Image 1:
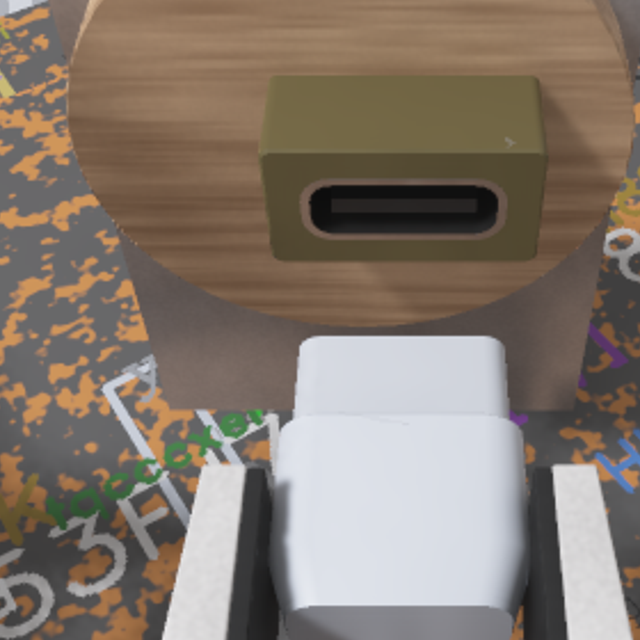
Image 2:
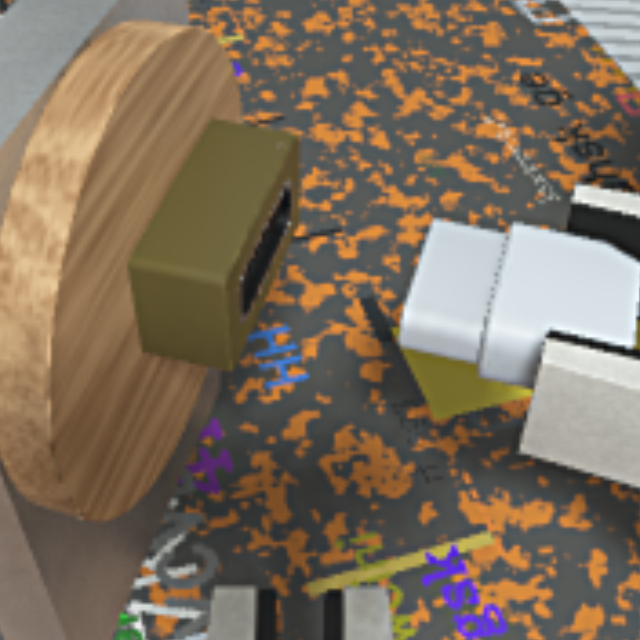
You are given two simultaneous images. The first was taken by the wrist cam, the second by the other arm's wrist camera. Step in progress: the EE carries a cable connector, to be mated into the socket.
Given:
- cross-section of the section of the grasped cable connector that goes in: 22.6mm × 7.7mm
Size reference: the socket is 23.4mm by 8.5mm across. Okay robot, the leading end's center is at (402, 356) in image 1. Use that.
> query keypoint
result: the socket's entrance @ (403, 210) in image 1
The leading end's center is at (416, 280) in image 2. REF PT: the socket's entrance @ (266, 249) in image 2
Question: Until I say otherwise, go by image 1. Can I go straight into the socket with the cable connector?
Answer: Yes. It's lined up and straight, so push it straight in.
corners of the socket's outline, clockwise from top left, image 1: (307, 185), (499, 185), (495, 233), (312, 233)
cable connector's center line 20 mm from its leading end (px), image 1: (400, 516)
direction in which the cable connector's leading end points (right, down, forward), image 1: [0.00, -0.76, 0.65]
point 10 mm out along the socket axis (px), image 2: (331, 262)
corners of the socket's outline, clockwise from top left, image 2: (289, 179), (290, 220), (242, 323), (239, 282)
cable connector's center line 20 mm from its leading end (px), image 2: (551, 310)
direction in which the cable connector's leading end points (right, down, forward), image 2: [-0.96, -0.22, 0.17]
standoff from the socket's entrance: 22.8 mm
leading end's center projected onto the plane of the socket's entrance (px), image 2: (266, 249)
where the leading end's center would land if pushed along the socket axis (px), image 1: (403, 210)
